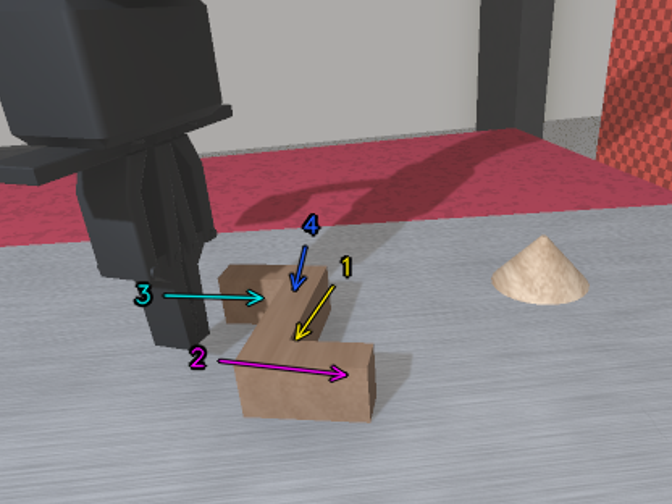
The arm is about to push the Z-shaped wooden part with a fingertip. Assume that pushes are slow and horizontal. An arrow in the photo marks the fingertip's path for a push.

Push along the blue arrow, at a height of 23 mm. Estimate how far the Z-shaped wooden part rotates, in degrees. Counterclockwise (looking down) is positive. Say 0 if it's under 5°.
0
